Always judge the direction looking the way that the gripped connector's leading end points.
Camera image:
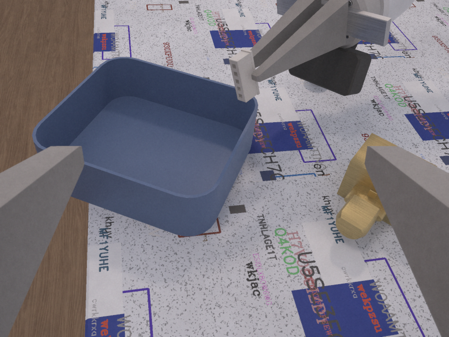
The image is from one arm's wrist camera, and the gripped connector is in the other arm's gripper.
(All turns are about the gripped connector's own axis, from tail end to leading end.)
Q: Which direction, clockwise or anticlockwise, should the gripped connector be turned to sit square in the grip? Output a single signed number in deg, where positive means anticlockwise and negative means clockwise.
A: +7
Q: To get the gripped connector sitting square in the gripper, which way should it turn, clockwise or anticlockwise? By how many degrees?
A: anticlockwise, 7°
